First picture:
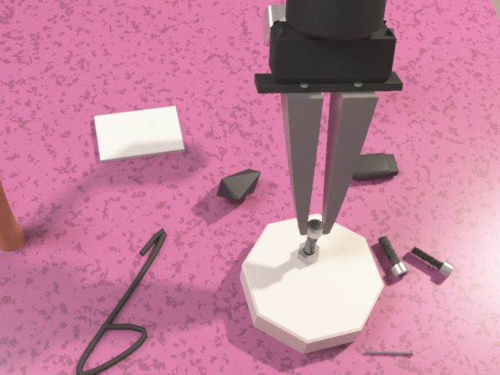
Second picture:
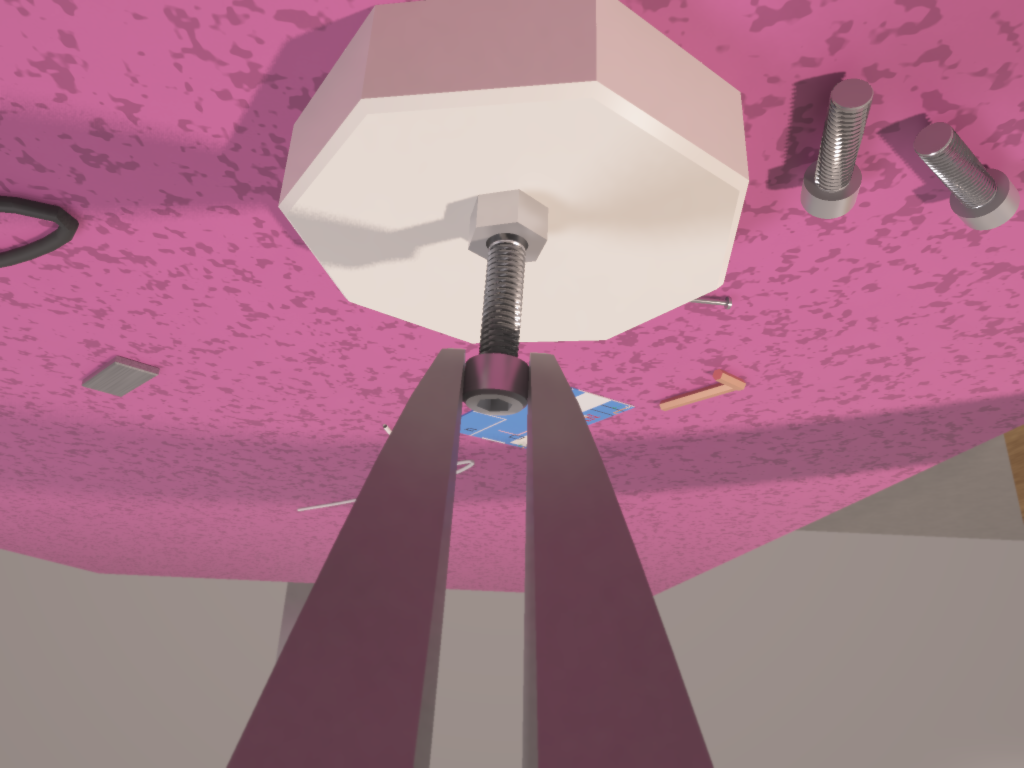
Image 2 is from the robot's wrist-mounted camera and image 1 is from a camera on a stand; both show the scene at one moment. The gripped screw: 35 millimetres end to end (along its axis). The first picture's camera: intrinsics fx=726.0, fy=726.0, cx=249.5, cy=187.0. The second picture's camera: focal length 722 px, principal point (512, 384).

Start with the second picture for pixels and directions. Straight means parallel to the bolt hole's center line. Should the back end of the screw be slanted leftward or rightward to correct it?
It should be slanted rightward.

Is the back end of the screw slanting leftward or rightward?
It slants leftward.
